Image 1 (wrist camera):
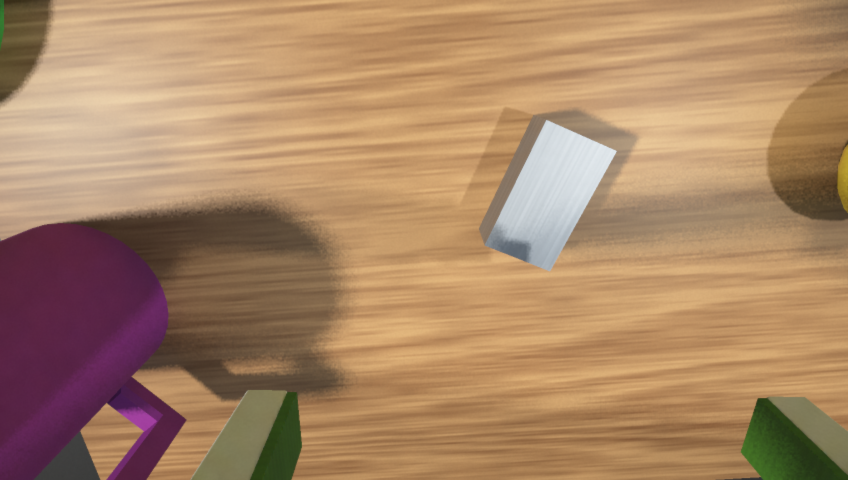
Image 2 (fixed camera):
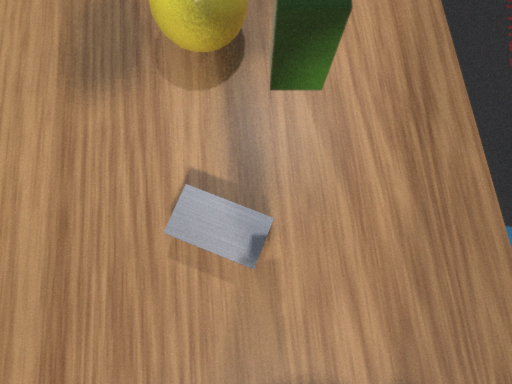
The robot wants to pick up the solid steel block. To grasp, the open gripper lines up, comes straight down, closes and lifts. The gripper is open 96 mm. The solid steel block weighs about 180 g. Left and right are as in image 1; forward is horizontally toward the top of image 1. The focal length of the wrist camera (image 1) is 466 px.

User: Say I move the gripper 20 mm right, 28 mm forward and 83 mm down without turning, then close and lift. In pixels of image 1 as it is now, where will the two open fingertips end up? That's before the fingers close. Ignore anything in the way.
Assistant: (407, 193) and (672, 197)

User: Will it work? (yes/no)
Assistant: yes
